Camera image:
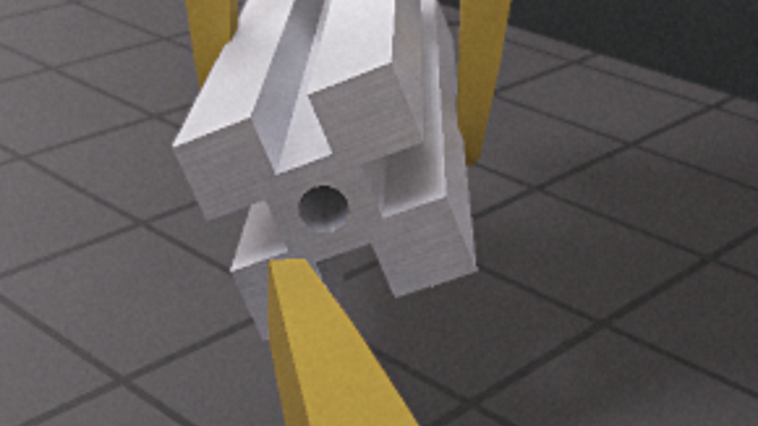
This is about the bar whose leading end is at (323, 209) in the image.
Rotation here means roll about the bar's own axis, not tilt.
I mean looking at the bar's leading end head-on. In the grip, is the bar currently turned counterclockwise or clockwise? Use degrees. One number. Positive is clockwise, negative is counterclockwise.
-22
